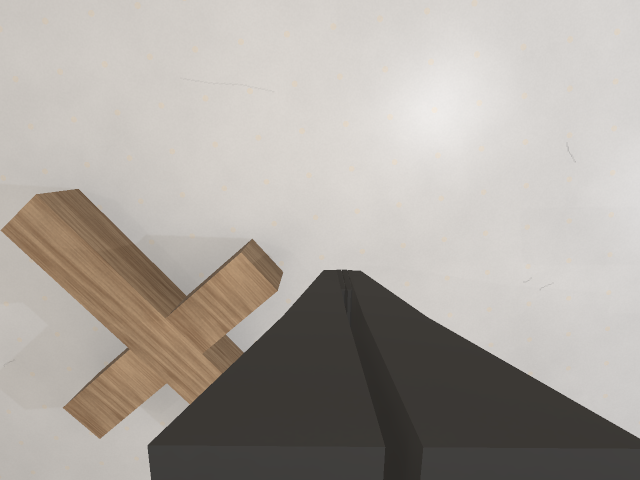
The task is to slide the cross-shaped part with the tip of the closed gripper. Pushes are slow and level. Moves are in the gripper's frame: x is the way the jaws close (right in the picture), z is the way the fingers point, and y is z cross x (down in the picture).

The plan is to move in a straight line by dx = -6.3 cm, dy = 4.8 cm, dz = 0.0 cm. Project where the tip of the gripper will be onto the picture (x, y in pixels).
(192, 391)

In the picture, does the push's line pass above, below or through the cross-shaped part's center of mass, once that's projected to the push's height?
Below it

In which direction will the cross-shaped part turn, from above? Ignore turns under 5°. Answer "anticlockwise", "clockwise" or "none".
clockwise
